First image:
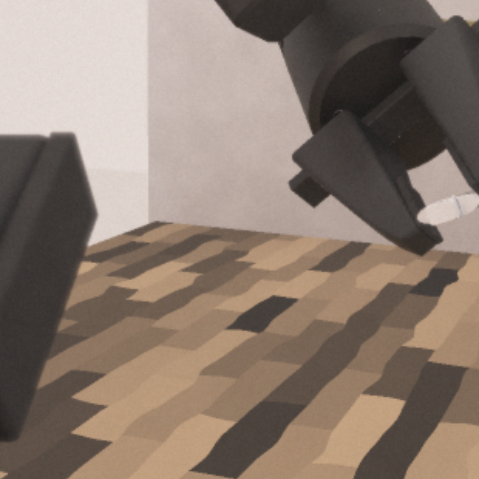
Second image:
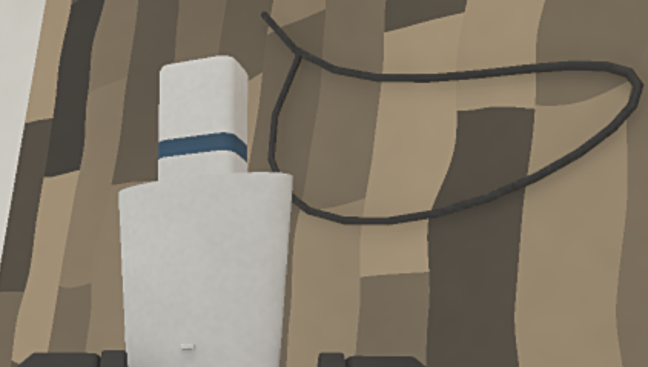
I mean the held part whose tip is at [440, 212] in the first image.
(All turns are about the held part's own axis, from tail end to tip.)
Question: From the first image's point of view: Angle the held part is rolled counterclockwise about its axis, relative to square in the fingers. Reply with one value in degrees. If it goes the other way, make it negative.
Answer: -23

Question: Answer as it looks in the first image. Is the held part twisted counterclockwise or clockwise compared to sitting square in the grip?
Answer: Clockwise

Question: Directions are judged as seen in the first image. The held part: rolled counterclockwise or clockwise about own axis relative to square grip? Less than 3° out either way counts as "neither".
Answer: Clockwise

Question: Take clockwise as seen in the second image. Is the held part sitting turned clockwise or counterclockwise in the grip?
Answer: Counterclockwise
